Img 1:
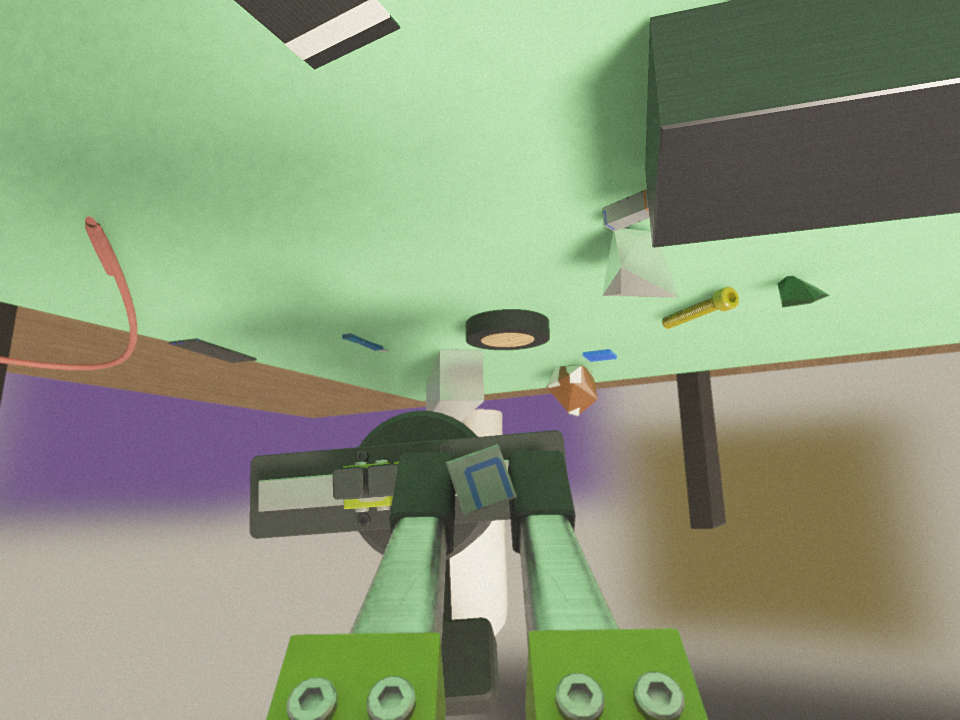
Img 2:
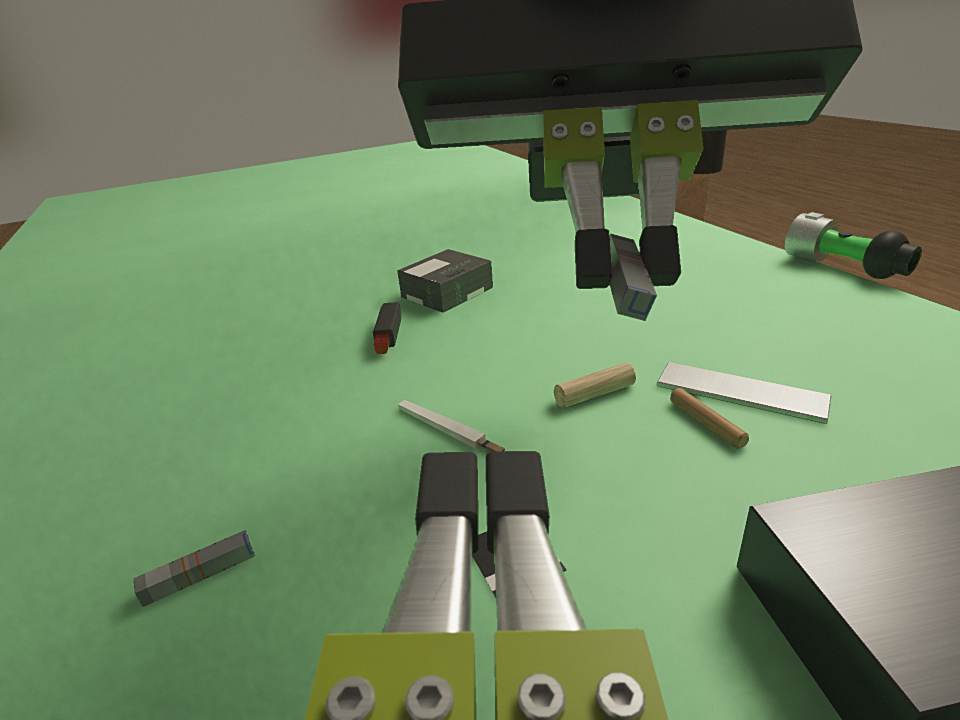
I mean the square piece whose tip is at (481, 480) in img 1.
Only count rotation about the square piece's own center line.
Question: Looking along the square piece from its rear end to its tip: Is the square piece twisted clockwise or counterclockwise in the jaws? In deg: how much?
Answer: counterclockwise, 18°
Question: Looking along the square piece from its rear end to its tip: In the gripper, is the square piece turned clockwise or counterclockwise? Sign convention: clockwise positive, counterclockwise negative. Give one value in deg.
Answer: -18
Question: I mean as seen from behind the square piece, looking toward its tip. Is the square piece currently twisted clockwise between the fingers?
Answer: no
